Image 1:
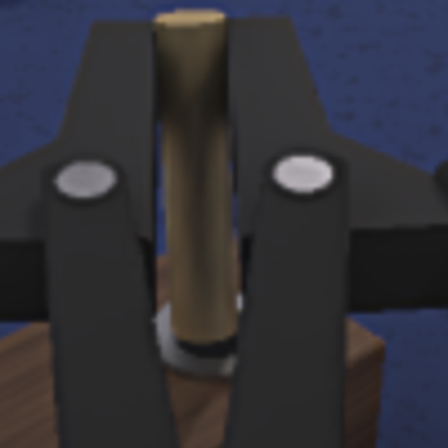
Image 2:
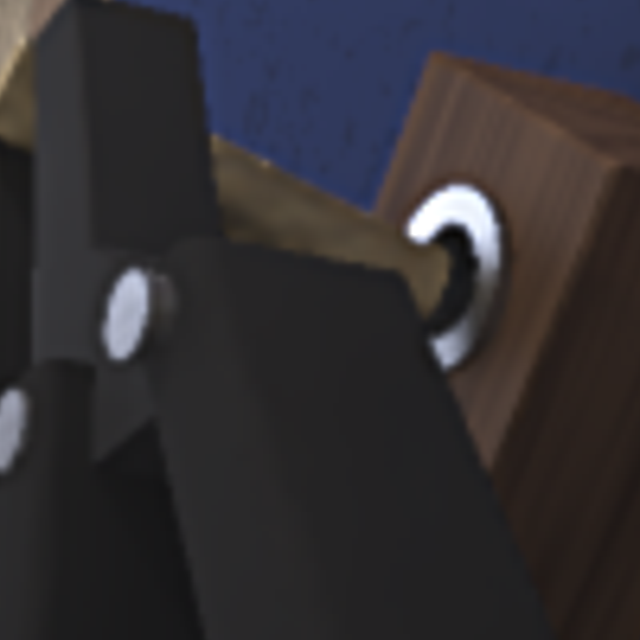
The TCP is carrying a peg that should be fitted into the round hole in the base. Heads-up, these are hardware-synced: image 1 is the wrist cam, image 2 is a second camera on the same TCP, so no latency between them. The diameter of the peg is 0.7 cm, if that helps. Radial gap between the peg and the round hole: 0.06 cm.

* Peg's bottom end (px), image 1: (204, 328)
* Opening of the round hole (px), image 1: (213, 330)
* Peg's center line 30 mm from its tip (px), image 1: (191, 52)
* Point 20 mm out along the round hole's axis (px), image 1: (209, 182)
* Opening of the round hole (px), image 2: (443, 279)
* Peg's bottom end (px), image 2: (422, 294)
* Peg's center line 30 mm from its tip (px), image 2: (47, 104)
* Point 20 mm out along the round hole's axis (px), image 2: (190, 231)
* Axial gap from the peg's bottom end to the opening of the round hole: 0.0013 m
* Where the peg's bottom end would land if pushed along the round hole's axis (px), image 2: (437, 296)
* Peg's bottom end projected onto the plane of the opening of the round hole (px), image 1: (205, 337)

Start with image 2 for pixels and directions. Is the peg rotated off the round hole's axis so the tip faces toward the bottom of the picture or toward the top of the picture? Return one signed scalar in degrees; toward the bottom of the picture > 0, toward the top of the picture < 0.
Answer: 15

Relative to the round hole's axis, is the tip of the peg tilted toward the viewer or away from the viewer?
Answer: Toward

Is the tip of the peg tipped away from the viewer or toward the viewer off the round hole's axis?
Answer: Toward

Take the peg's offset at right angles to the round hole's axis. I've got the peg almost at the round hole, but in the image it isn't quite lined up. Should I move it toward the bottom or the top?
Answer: top
